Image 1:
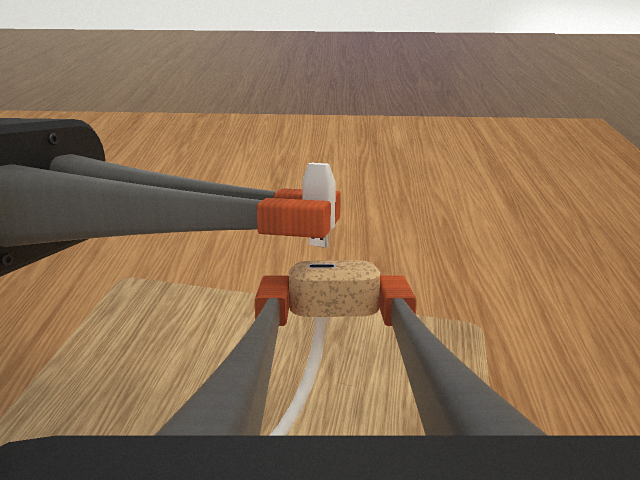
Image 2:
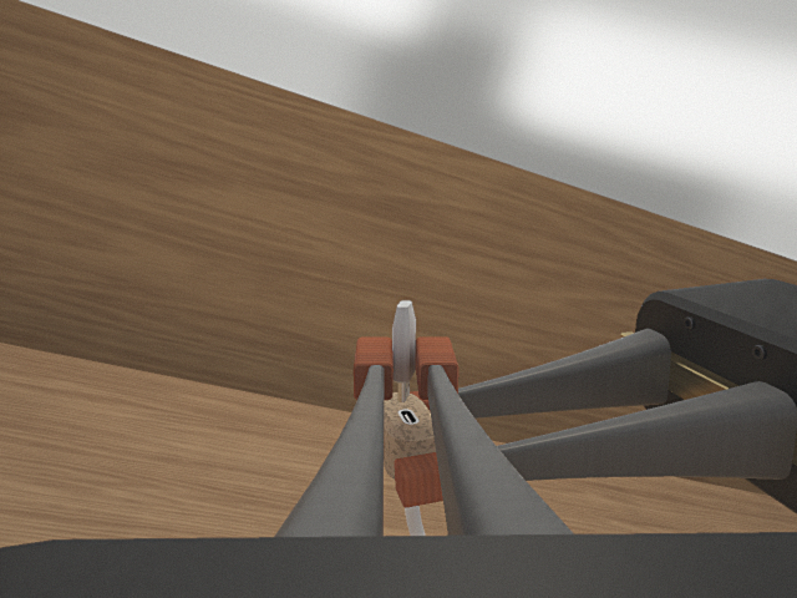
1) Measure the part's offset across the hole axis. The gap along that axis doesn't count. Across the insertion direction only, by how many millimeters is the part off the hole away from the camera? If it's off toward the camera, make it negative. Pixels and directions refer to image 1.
+1.8 mm

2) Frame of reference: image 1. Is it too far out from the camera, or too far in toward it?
Too far out from the camera, 1.8 mm.

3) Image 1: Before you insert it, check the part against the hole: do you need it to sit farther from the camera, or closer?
Closer

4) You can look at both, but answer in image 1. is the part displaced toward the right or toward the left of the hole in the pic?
toward the left

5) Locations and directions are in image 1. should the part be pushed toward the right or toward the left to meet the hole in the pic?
toward the right

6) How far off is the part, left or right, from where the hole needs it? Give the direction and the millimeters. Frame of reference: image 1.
1.2 mm left
